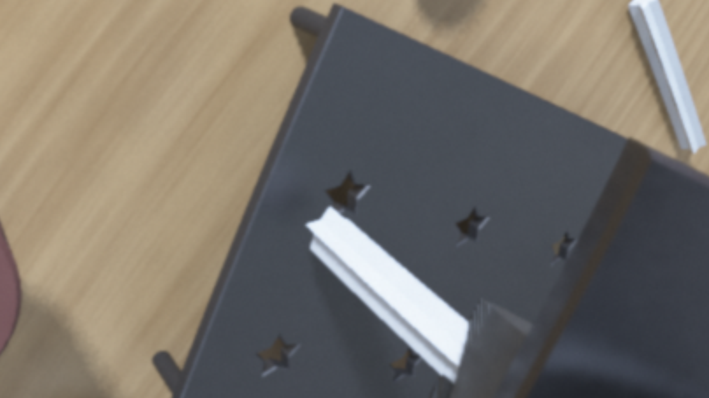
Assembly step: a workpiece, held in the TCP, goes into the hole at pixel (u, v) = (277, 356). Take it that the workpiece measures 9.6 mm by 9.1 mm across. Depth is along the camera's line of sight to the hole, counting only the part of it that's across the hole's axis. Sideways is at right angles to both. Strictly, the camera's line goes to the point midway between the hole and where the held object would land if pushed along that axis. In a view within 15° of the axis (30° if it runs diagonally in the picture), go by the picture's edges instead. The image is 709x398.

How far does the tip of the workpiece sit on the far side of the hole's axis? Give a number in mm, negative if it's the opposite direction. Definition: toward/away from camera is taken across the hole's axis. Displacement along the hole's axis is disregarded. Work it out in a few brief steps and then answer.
Tip at [324, 227], hole at [277, 356]
Gap along the axis ≈ 6.5 mm
Pushed straight in, it lands at [308, 214]
Its miss has a component of 78.9 px toward the camera
Scale that way ≈ 3.47 px/mm
Offset = 78.9 / 3.47 = 22.7 mm
=> -22.7

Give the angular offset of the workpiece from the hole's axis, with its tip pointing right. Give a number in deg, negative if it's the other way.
+2
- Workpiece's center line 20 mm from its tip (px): [379, 278]
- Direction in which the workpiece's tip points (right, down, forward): [-0.59, -0.33, 0.74]
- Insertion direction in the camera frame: [-0.61, -0.28, 0.74]
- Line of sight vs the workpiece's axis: 42°
